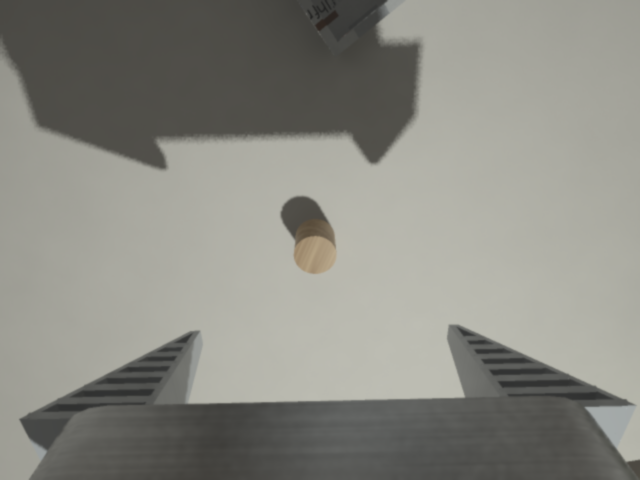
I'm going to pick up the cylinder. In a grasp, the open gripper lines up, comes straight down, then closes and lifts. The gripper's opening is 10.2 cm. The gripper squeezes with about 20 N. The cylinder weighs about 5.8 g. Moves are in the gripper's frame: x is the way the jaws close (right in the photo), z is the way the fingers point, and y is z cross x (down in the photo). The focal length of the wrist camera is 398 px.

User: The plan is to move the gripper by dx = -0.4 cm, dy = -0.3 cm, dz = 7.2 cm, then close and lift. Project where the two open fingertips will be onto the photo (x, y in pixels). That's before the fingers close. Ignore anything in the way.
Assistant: (227, 250) and (405, 246)

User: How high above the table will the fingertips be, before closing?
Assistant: 0.9 cm

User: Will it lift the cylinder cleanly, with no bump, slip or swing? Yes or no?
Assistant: Yes

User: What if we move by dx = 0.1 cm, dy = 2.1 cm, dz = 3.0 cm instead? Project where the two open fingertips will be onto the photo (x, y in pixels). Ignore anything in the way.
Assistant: (226, 331) and (428, 326)

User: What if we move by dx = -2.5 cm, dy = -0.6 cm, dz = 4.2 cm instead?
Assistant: (172, 273) and (375, 268)

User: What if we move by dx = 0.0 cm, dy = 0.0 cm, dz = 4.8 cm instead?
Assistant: (225, 276) and (420, 272)

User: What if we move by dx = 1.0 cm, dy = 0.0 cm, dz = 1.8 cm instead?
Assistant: (235, 310) and (458, 304)

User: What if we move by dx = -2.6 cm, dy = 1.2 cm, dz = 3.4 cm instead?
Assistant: (171, 311) and (373, 306)

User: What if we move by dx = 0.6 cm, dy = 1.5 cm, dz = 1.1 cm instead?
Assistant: (225, 347) and (449, 341)
